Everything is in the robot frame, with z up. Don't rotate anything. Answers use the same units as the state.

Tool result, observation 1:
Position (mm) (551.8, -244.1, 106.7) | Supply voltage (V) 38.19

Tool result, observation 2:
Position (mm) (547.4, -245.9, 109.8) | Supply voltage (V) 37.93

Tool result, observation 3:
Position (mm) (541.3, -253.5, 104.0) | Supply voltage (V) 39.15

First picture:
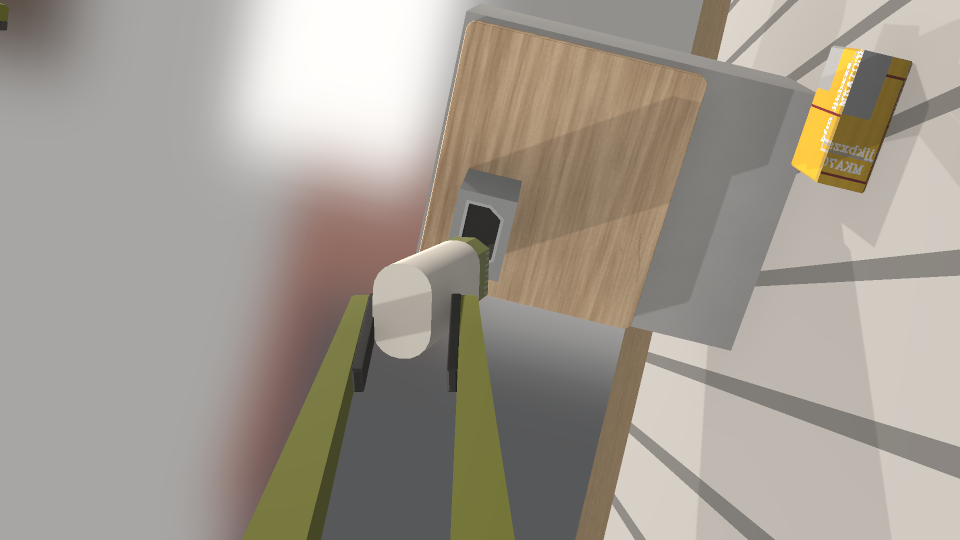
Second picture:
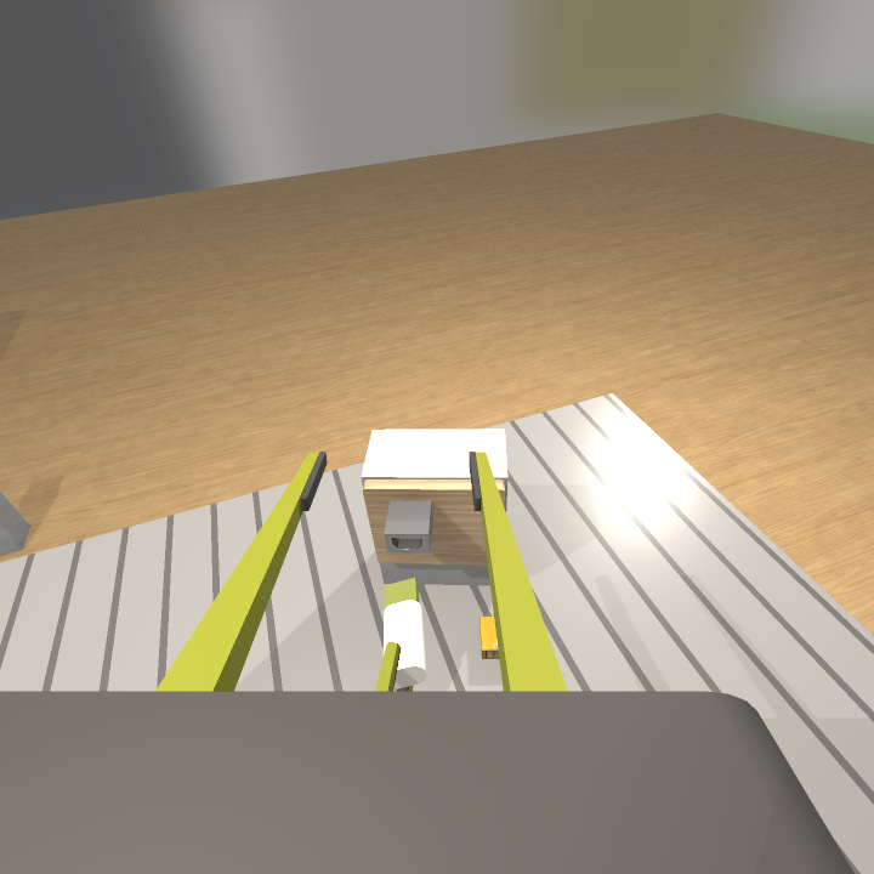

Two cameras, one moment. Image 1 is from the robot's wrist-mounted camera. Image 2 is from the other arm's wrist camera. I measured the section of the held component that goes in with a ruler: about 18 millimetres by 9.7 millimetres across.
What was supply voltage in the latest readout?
39.15 V
